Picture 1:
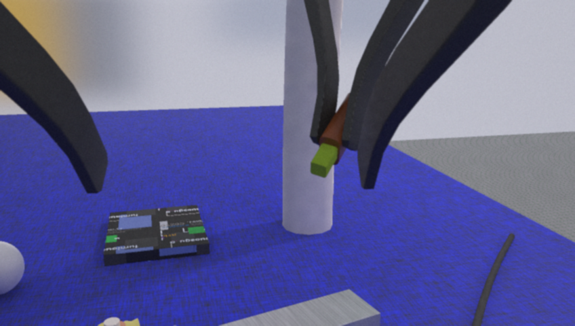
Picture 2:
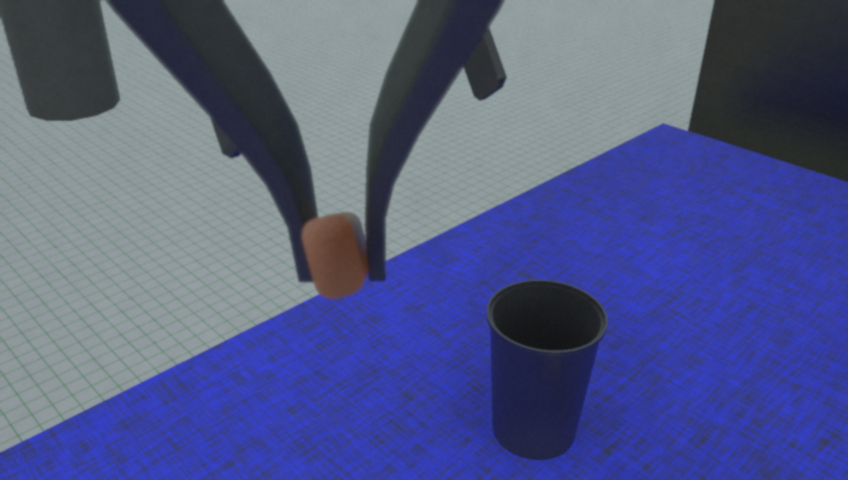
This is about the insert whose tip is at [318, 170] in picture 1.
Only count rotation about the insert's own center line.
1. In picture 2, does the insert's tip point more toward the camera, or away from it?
away
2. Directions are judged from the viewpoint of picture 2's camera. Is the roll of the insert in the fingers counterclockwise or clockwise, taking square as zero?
counterclockwise
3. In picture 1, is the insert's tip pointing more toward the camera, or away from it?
toward
